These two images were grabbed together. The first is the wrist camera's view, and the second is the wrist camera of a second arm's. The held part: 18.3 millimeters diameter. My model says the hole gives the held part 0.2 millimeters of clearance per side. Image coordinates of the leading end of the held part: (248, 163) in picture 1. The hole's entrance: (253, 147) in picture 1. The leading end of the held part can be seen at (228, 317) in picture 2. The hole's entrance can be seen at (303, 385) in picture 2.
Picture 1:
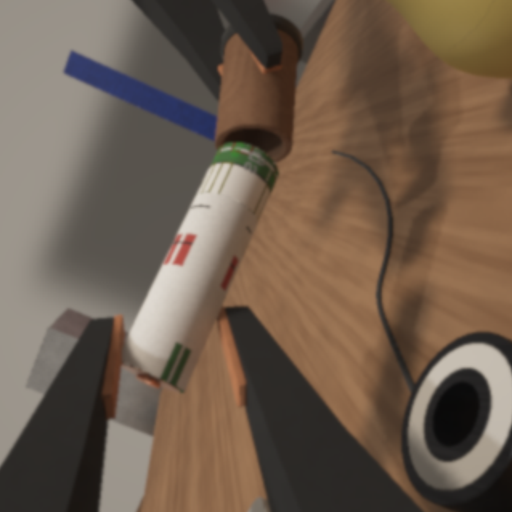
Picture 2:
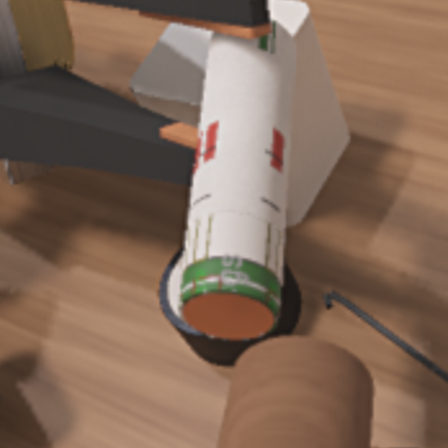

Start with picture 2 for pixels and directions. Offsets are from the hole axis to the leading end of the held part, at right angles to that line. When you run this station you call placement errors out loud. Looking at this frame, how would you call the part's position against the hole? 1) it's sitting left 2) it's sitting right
1
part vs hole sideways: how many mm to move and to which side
15.0 mm, right
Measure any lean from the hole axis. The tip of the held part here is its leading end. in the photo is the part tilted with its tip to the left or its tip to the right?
right
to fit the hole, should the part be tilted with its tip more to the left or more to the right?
left
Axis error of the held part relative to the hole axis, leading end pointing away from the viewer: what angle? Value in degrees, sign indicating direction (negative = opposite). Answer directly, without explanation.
17
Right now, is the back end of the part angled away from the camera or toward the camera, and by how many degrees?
Toward the camera, 17 degrees
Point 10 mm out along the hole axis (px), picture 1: (250, 175)
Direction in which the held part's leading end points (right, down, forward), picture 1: [0.40, -0.87, 0.28]
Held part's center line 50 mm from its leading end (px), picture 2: (248, 103)
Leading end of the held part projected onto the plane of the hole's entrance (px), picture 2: (215, 376)
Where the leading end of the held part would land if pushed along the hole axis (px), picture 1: (252, 118)
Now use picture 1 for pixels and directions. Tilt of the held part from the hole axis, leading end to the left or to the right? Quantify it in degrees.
Right, 17°
